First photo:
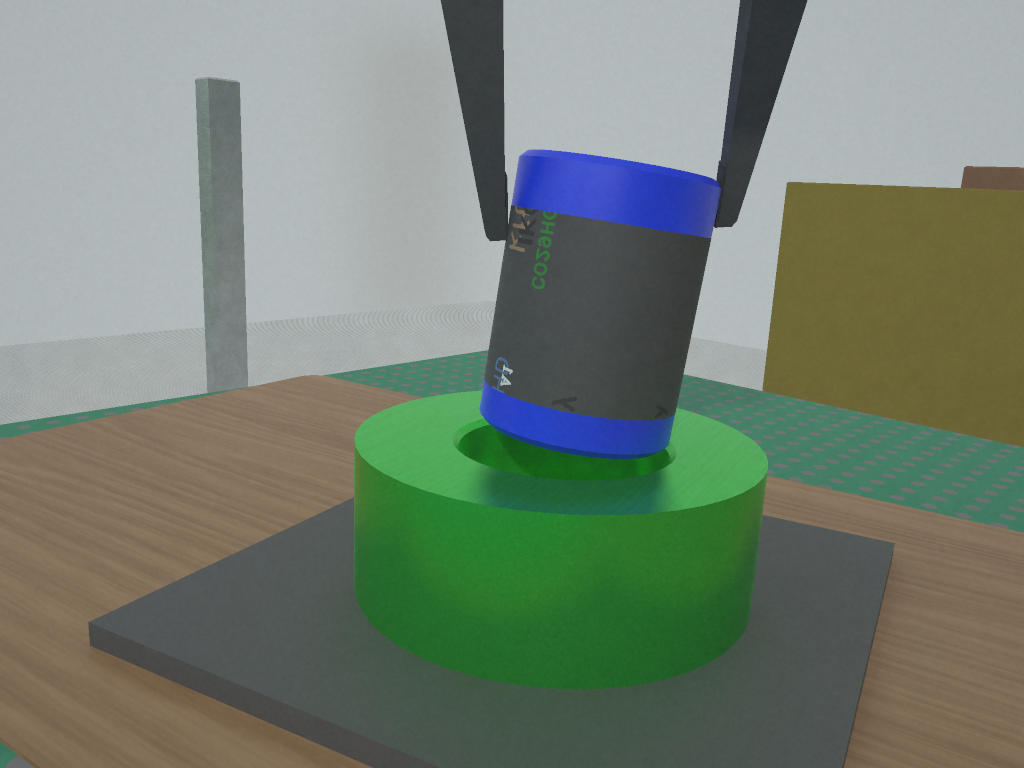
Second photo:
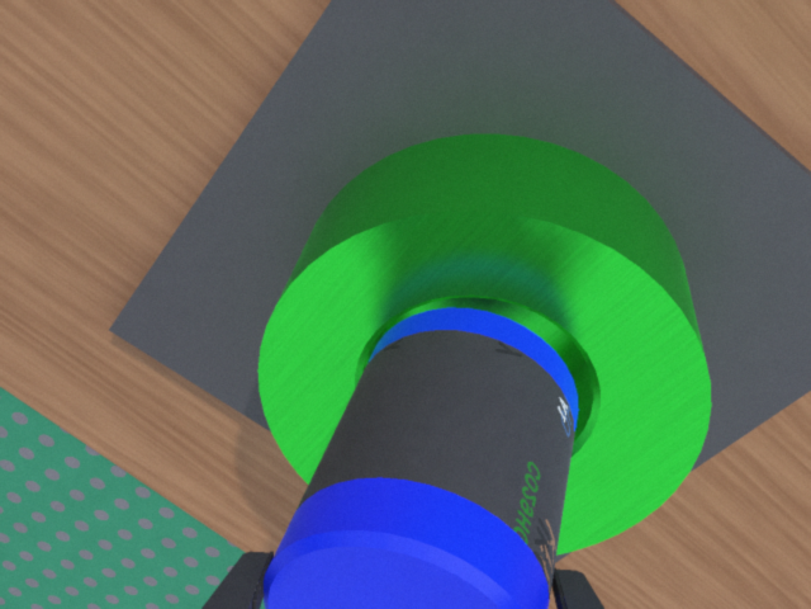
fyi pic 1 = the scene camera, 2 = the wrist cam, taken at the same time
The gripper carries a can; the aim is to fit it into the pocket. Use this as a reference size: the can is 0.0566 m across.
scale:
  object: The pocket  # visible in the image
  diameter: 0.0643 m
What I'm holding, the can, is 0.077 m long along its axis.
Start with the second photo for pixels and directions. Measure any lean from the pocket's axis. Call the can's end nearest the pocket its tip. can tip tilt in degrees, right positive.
7

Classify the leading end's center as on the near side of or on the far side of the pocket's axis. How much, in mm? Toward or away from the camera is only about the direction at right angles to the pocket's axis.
Near side, 7.0 mm

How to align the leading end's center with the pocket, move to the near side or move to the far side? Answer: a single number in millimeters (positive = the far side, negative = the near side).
7.0

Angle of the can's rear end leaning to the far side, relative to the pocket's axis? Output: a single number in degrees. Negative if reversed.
1
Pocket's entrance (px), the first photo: [564, 442]
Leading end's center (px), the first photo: [572, 429]
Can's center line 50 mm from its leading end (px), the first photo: [603, 261]
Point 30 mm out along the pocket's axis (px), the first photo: [570, 345]
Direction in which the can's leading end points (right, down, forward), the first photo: [-0.16, 0.97, 0.21]
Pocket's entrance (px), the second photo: [475, 398]
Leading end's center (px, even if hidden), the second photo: [471, 392]
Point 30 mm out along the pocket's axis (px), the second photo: [465, 476]
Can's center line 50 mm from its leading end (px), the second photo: [426, 535]
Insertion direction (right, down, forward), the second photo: [0.15, -0.56, 0.82]
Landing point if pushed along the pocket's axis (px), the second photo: [473, 377]
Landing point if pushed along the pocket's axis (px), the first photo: [571, 449]
